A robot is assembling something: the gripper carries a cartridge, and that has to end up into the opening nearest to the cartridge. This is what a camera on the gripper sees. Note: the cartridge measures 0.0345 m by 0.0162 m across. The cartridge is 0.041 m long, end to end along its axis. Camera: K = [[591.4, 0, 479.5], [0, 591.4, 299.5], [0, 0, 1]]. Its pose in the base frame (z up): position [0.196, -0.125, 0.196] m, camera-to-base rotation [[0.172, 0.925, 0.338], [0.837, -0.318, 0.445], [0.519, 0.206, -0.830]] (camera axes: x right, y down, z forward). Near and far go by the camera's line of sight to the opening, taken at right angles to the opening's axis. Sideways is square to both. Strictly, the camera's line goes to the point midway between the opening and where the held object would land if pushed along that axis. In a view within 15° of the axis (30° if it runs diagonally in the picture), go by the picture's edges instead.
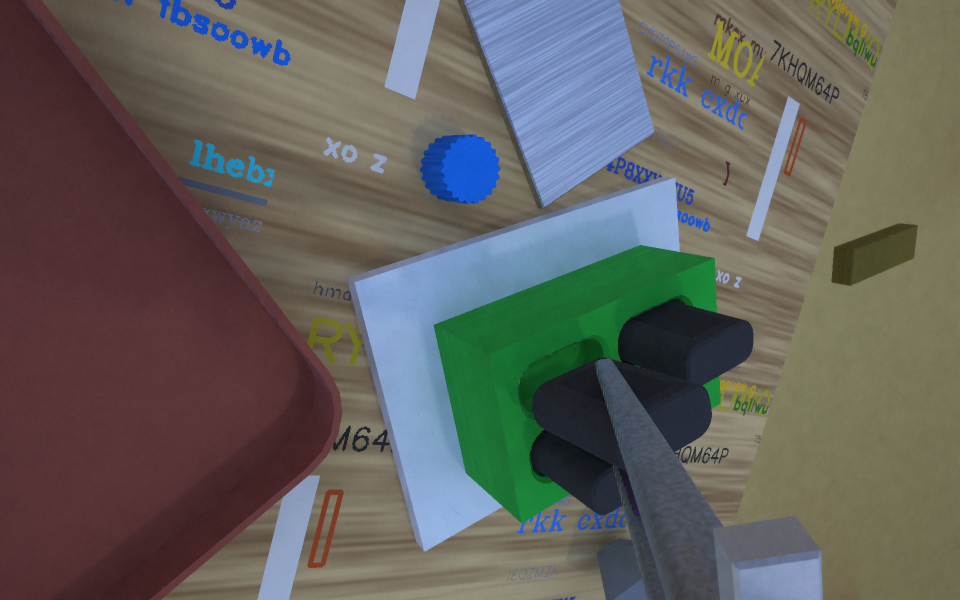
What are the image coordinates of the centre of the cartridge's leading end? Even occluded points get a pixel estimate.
(574, 391)

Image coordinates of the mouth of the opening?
(566, 377)

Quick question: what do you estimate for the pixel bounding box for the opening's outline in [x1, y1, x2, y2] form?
[522, 340, 607, 414]

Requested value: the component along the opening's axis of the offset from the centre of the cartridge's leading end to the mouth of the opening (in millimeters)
10 mm

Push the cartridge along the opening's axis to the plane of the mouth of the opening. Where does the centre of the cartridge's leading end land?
(556, 382)

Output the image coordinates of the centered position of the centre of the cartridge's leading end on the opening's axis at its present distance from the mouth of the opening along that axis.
(585, 386)

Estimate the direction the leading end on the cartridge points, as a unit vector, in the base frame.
[0.12, 0.03, -0.99]

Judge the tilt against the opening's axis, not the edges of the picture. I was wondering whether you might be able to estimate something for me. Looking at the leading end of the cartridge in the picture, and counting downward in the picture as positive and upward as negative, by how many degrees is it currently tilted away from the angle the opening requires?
+4°

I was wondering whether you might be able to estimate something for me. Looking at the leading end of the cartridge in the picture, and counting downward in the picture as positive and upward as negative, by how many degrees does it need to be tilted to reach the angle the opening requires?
-4°

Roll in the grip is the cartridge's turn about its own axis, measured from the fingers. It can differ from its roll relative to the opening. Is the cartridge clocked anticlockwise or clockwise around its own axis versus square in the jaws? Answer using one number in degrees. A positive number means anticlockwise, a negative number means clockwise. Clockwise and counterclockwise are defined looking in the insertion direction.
0

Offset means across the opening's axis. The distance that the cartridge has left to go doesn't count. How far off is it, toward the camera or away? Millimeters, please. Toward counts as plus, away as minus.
+3 mm

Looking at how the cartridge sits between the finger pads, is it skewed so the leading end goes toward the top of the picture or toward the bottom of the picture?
Down

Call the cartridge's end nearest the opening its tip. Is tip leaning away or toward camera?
away

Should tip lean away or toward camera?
toward

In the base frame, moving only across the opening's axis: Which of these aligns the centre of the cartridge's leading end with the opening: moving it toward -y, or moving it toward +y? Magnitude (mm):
+y, 5 mm

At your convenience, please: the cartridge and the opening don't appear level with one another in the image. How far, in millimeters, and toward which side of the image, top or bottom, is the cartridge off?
Toward the bottom, 3 mm

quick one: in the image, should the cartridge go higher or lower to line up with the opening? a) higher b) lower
a

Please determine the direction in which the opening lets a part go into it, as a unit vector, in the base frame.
[0.00, 0.00, -1.00]

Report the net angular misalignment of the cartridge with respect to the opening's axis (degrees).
7°
